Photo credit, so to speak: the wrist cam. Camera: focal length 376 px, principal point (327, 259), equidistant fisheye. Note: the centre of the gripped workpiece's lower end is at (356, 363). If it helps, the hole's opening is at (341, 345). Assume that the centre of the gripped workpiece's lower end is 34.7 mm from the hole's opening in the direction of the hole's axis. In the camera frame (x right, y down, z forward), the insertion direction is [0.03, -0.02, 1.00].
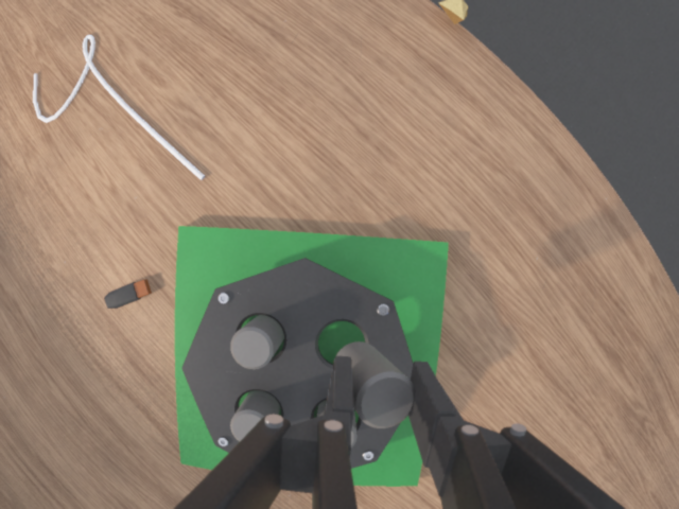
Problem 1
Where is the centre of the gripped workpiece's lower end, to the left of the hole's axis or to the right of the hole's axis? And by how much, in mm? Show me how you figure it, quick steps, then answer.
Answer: Tip at (356, 363), hole at (341, 345)
Gap along the axis ≈ 34.7 mm
Pushed straight in, it lands at (353, 346)
Its miss has a component of 12.1 px to the right
Scale that way ≈ 1.75 px/mm
Offset = 12.1 / 1.75 = 6.9 mm
Answer: right, 6.9 mm

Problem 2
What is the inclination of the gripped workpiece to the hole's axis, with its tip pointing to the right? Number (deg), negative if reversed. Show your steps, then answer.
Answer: Tip at (356, 363)
30 mm back along its center line: (373, 385)
If it were straight, that would be at (360, 385)
The difference has a component of 13.9 px to the right
At about 2.46 px/mm, that's 13.9 / 2.46 = 5.7 mm
Its back end leans asin(5.7 / 30) = 11° that way, so its tip points to the left
Answer: -11

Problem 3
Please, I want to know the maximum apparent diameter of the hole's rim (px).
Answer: 48 px

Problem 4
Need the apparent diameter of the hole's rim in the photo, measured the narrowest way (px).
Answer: 46 px

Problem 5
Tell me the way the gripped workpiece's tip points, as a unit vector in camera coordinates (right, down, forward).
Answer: [-0.16, -0.03, 0.99]

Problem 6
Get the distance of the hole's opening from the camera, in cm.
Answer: 21.6 cm

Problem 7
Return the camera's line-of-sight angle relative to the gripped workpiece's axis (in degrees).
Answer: 22°
